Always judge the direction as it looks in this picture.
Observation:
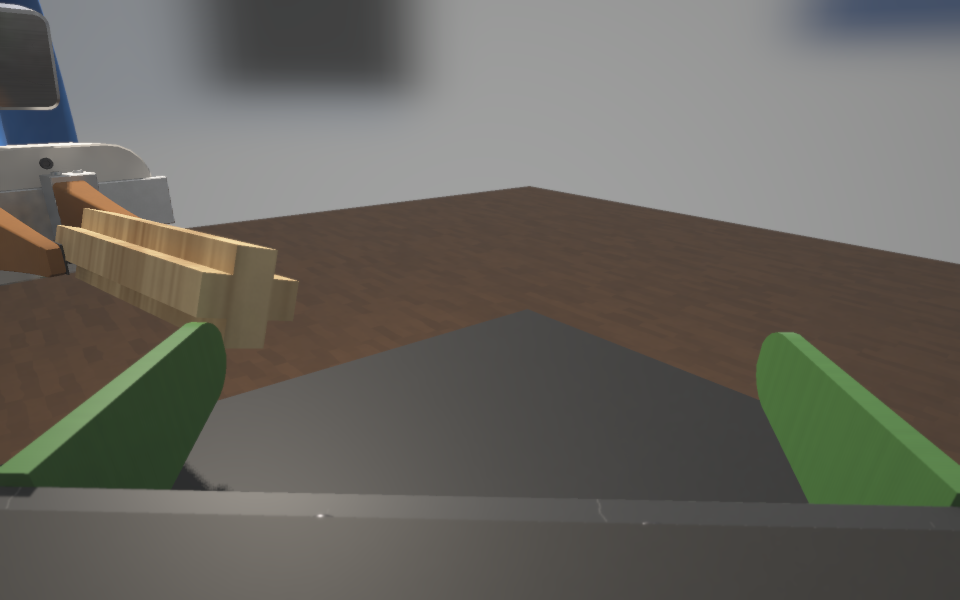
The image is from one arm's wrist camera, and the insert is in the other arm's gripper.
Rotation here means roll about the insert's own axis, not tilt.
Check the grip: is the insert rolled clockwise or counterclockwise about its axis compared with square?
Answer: Clockwise
